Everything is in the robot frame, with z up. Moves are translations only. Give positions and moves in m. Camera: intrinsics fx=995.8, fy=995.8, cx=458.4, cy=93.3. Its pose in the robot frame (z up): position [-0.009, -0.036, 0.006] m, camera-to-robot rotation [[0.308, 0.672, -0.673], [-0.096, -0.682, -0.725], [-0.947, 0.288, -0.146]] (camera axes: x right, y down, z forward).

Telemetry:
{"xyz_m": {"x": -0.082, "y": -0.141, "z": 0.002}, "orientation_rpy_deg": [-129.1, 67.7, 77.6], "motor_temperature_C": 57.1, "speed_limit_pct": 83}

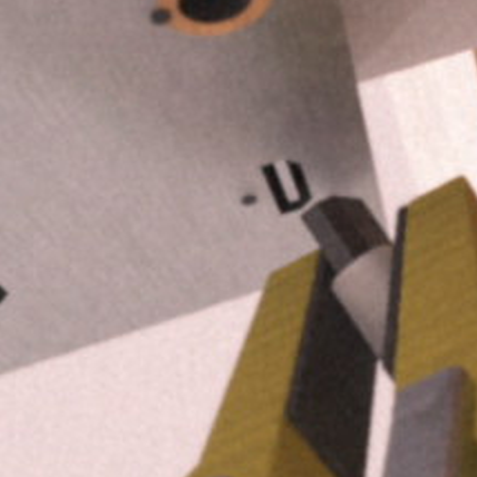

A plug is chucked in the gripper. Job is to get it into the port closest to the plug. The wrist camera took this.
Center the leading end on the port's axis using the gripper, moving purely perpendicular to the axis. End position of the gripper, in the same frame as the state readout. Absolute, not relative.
{"x": -0.082, "y": -0.139, "z": 0.007}
